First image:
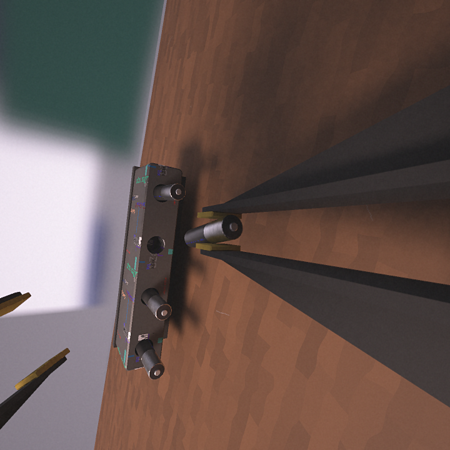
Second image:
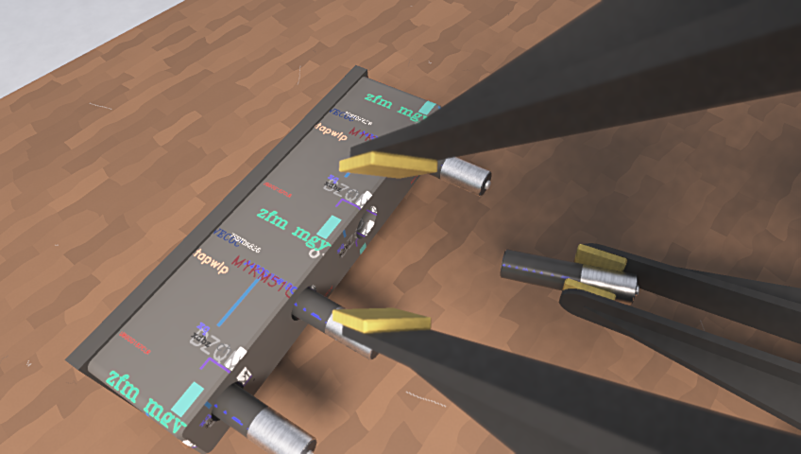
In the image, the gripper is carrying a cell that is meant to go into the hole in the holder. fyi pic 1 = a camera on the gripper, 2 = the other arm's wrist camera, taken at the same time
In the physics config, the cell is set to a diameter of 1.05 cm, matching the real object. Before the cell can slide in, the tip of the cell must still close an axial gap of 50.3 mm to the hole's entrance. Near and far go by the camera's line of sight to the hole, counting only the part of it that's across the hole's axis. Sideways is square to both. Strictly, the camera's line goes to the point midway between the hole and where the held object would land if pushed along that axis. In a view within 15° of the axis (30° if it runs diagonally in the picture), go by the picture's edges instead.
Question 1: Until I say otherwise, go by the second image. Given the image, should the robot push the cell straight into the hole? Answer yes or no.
No. Tilt the cell's rear end 14° toward the bottom of the picture and 2° to the near side, pivoting on its tip. Shift the cell 0.82 cm toward the bottom of the picture and 0.93 cm to the near side. Then guide it straight in.
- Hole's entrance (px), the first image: (156, 245)
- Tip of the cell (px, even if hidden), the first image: (193, 238)
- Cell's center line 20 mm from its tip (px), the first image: (208, 234)
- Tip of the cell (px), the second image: (502, 263)
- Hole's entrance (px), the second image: (366, 222)
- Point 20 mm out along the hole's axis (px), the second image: (413, 245)
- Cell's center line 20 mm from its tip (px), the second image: (560, 274)
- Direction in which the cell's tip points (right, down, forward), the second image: [-0.94, -0.18, 0.28]
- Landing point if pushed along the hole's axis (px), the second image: (384, 207)
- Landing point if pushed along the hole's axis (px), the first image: (163, 229)
